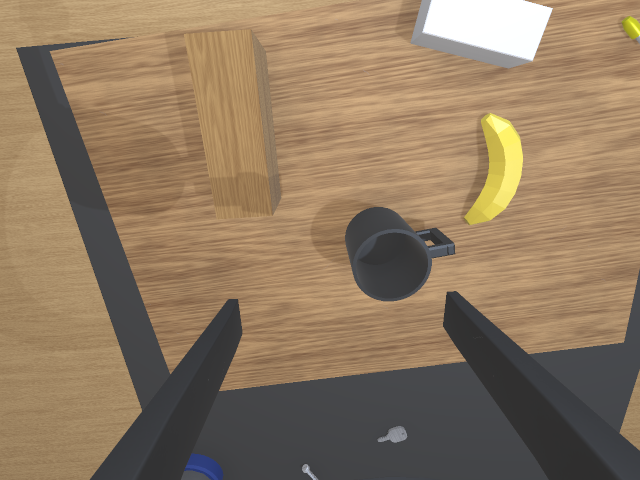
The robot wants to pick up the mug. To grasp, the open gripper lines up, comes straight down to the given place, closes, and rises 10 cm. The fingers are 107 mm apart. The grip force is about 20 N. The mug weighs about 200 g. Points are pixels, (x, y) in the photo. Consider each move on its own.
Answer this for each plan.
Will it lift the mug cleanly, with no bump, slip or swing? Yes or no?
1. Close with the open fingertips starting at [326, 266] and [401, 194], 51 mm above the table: No
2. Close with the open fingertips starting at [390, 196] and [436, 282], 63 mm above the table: Yes
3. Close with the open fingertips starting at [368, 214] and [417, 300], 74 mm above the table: Yes
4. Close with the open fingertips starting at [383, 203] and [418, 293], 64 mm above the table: Yes
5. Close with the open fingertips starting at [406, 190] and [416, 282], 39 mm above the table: Yes
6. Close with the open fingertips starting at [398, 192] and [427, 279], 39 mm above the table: Yes
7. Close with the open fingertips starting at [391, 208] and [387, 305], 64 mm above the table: Yes
